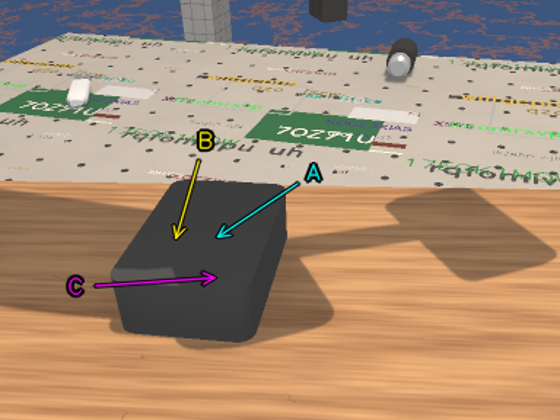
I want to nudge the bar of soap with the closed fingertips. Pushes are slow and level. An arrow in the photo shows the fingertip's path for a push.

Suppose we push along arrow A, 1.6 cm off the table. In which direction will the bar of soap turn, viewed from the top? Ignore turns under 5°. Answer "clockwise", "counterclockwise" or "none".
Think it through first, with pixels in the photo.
The push goes from (297, 183) to (217, 236).
In the photo, it goes mostly left.
The center of mass is at (209, 252). Projected to the push's height, it's at (208, 244).
The push's line passes through the center of mass.
Pushing left, through the center of mass, slides it with almost no turn.
Answer: none
